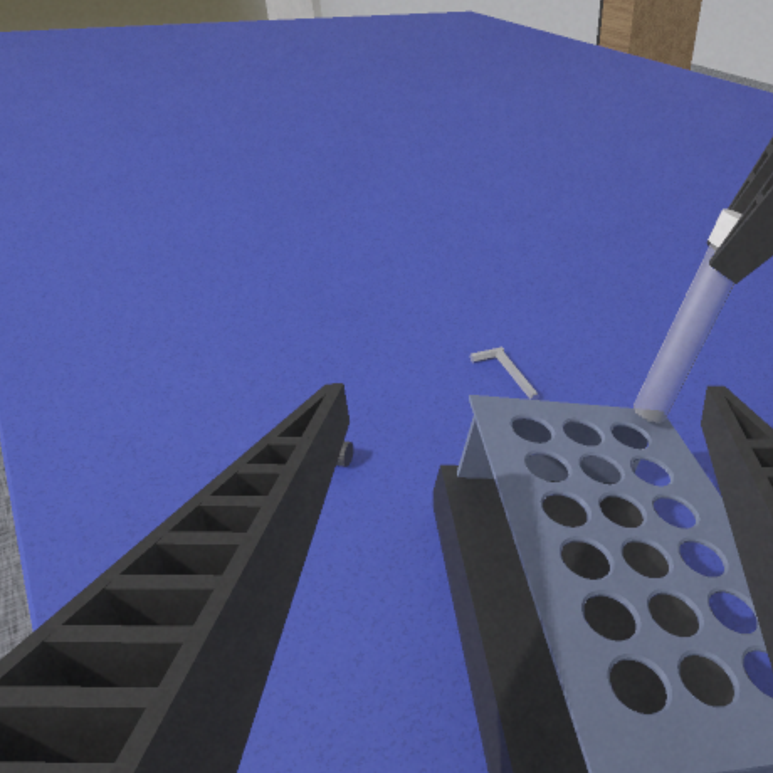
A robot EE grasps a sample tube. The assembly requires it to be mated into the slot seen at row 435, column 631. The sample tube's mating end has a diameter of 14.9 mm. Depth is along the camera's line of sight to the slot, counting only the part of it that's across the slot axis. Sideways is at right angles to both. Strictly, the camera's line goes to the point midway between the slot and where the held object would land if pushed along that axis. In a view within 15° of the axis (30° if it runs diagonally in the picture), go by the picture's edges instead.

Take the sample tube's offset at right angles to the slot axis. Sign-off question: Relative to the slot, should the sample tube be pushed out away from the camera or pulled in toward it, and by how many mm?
In toward the camera, 16.2 mm
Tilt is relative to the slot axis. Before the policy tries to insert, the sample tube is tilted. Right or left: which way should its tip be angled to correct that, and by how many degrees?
Right, 2 degrees
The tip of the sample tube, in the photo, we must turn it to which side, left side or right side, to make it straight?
right
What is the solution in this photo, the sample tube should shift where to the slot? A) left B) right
A
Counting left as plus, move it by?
3.0 mm
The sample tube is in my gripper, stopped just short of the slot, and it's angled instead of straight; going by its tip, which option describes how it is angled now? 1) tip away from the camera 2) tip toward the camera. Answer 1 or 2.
2
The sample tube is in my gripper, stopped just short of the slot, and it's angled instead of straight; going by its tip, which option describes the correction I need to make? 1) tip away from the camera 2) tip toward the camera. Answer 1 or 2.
1
